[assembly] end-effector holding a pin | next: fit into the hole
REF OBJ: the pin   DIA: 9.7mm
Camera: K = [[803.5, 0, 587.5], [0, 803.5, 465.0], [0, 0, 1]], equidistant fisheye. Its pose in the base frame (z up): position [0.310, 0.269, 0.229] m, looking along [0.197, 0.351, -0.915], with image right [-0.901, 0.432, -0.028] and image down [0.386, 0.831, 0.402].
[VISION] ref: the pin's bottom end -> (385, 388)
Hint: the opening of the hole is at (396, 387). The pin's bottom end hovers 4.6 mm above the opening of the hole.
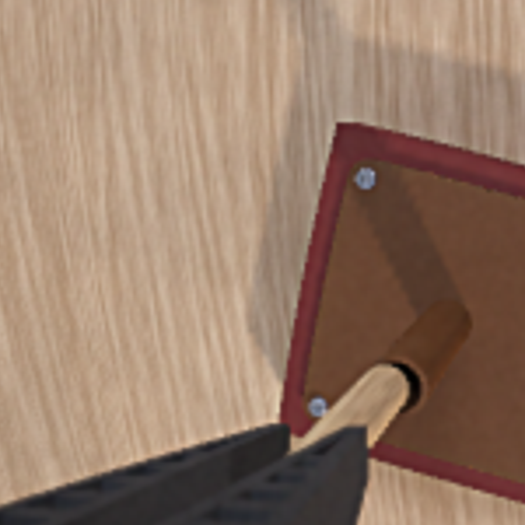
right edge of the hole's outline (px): (422, 387)
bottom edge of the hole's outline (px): (398, 412)
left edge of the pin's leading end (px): (362, 388)
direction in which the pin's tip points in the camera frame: [0.03, -0.39, 0.92]
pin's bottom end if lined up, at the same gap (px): (390, 394)
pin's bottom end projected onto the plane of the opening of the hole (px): (391, 381)
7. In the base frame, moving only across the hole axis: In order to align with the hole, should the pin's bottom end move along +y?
yes
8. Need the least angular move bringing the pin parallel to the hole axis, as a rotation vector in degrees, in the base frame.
[-1, 0, 0]
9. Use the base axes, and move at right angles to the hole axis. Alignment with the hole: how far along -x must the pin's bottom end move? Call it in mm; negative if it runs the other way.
+0.3
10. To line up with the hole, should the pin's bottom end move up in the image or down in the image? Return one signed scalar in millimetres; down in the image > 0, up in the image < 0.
+1.3
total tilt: 1°
